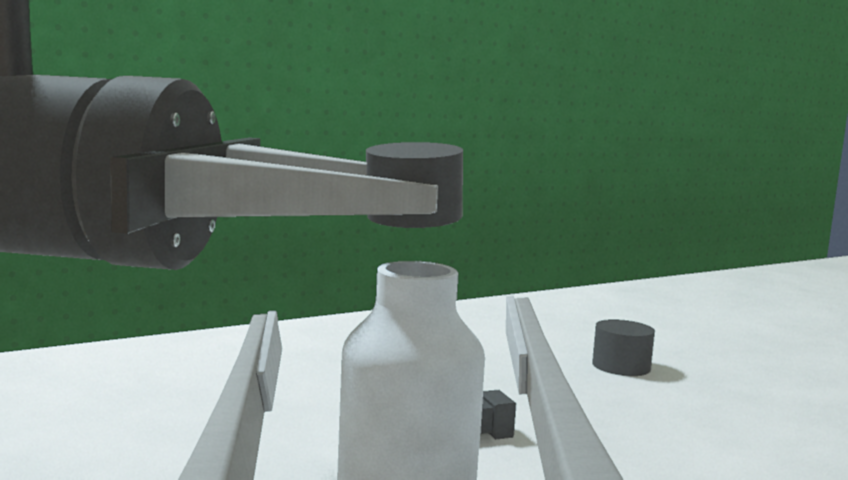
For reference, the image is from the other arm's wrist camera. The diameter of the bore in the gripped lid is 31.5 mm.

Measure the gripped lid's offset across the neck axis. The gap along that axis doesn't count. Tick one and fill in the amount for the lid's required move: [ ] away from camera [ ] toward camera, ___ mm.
Toward camera, 4 mm
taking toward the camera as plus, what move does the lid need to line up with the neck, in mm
+4 mm
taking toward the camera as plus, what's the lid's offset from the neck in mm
-4 mm
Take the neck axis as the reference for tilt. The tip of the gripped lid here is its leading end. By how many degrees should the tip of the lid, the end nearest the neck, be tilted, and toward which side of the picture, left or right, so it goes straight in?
3° to the left
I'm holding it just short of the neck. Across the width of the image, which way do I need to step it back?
To the right.
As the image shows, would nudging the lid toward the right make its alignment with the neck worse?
No
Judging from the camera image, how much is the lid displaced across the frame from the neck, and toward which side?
2 mm toward the left
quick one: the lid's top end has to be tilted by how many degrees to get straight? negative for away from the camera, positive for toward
-5°
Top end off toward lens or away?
toward
